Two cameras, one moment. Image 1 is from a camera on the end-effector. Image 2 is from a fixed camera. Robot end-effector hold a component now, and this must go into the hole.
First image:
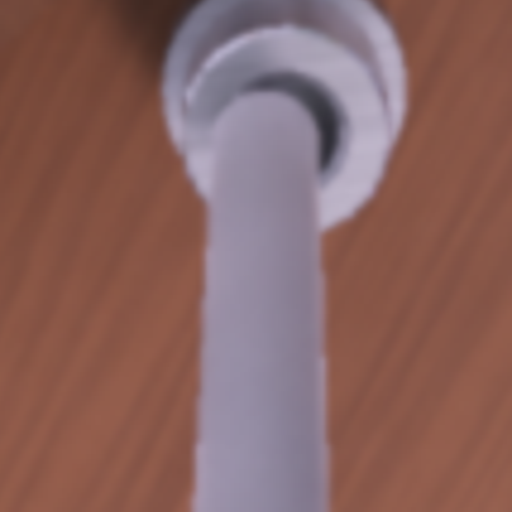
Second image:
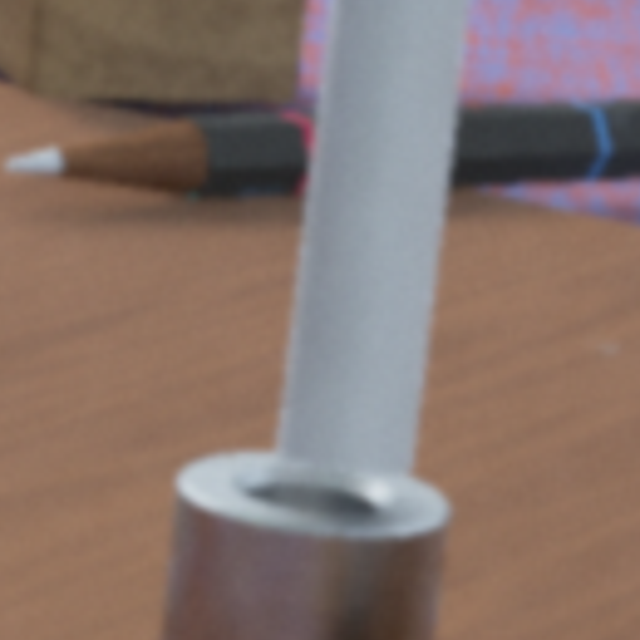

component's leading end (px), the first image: (265, 141)
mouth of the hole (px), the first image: (285, 136)
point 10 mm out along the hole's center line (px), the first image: (286, 165)
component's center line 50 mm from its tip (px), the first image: (262, 413)
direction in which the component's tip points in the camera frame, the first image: [0.02, -0.58, 0.81]
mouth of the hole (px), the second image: (314, 490)
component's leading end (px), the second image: (343, 463)
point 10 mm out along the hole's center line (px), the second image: (329, 357)
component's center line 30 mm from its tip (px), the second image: (393, 53)
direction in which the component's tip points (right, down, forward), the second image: [-0.10, 0.99, 0.09]
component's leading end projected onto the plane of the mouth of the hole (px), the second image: (340, 493)
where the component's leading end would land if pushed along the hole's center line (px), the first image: (265, 134)
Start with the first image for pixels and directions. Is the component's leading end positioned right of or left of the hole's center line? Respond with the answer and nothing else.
left
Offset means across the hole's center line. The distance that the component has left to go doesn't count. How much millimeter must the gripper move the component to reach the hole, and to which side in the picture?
2 mm to the right
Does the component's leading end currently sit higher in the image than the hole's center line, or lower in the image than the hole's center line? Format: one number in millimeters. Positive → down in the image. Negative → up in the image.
0
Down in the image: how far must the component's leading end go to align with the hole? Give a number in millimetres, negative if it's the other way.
0
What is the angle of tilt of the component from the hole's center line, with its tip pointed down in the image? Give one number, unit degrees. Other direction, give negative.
-9
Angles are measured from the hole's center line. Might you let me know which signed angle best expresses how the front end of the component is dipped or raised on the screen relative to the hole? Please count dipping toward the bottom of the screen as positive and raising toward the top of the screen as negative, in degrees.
-9°
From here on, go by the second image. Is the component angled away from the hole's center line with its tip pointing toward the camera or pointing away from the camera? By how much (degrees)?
toward, 9°
